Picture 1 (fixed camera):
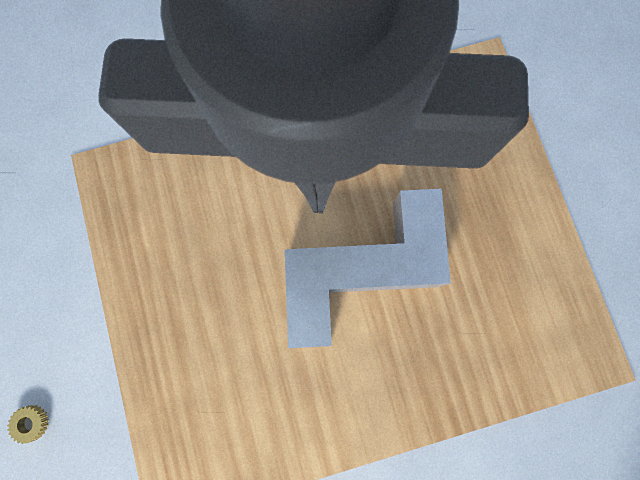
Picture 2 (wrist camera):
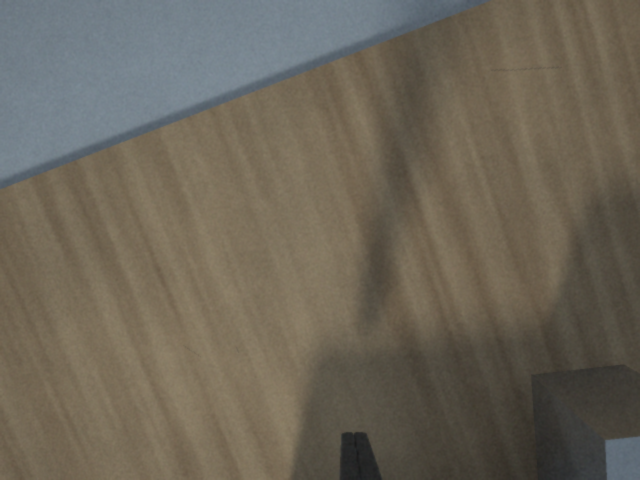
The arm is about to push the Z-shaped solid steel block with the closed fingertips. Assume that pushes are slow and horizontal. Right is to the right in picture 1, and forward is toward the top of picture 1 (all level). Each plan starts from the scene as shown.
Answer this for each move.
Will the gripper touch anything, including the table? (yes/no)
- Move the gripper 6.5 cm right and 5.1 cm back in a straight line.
yes
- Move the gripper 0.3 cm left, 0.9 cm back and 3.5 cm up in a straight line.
no
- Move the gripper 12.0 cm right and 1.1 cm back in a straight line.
yes
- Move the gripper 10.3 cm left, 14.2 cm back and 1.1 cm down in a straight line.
yes
